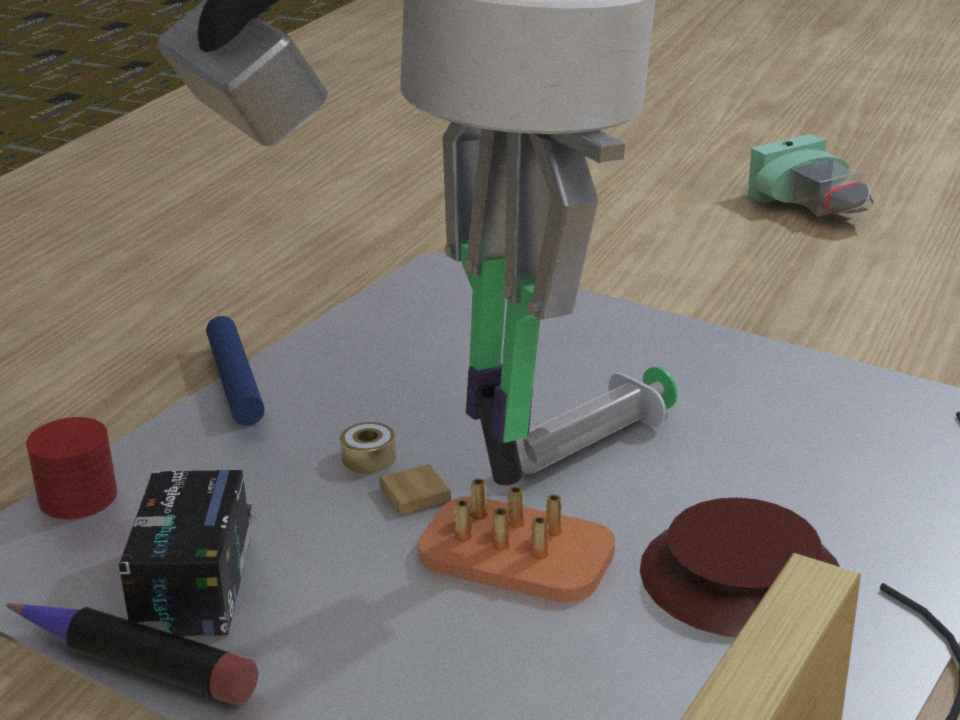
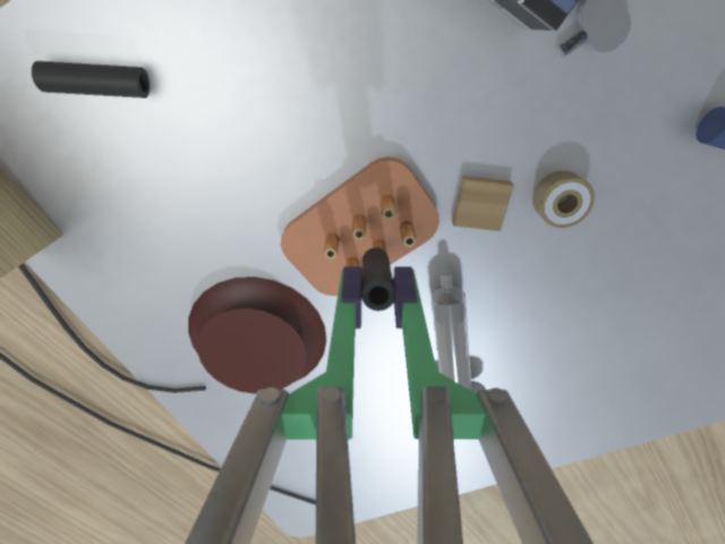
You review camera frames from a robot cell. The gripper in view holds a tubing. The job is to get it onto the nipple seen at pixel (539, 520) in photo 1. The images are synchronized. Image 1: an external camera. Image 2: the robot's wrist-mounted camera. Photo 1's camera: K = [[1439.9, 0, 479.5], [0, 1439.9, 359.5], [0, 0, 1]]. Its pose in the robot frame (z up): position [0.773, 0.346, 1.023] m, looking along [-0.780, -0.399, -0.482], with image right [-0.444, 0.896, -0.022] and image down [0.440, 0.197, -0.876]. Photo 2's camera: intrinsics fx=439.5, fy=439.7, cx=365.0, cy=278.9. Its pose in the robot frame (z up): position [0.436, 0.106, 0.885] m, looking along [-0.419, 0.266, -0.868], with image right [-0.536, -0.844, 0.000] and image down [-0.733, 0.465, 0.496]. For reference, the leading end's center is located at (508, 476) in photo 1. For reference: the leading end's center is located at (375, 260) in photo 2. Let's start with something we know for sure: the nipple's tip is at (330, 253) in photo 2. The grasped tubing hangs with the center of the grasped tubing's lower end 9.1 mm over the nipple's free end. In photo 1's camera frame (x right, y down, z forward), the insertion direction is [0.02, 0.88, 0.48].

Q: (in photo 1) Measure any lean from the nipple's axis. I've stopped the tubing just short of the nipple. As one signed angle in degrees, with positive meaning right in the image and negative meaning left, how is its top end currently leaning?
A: -9°
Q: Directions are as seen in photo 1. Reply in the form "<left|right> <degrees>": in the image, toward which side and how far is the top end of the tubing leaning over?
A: left 9
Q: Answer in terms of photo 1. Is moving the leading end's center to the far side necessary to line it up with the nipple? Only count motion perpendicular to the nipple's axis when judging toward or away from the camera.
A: No
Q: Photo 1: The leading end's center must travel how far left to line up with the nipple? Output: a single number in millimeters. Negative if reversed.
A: -11.8
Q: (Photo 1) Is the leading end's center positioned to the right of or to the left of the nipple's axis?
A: Left
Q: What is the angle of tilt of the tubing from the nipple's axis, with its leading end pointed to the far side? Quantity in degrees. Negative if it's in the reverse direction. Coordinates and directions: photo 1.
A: 5
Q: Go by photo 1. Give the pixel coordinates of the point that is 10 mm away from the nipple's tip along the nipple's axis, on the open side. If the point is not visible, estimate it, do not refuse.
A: (539, 498)
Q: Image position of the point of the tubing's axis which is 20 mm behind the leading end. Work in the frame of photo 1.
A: (499, 434)
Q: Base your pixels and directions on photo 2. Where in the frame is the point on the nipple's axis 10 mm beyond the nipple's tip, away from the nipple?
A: (328, 264)
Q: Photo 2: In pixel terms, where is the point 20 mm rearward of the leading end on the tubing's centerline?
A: (377, 276)
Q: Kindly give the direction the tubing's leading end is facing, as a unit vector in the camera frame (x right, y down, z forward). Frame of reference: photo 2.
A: [0.00, -0.34, 0.94]
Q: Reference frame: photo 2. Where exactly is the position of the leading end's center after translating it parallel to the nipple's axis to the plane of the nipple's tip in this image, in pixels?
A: (375, 250)
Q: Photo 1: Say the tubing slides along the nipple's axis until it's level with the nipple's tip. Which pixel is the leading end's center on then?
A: (508, 496)
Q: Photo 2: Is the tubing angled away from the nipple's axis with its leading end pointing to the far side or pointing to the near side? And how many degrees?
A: 10° to the far side
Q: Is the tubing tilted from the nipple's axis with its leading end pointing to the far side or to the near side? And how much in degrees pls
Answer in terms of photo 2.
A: 10° to the far side
